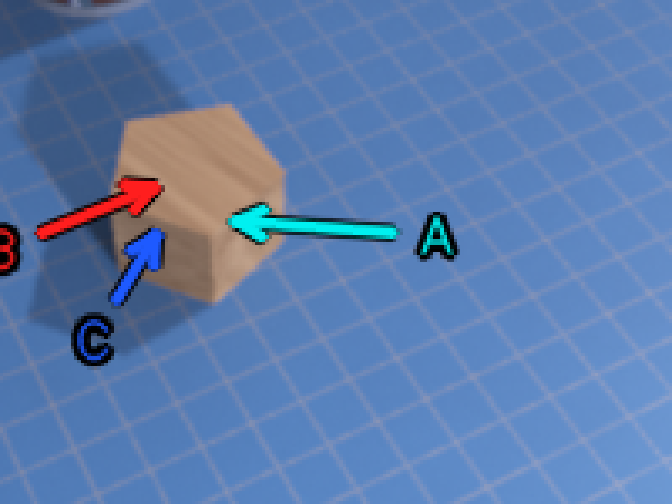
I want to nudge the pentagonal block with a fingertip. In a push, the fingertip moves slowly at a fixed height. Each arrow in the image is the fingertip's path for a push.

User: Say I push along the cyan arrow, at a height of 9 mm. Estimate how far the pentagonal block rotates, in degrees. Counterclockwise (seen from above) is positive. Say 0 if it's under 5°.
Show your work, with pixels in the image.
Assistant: The push goes from [392, 232] to [236, 221].
In the image, it goes mostly left.
The center of mass is at [194, 201]. Projected to the push's height, it's at [195, 218].
The push's line passes through the center of mass.
Pushing left, through the center of mass, slides it with almost no turn.
Answer: 0
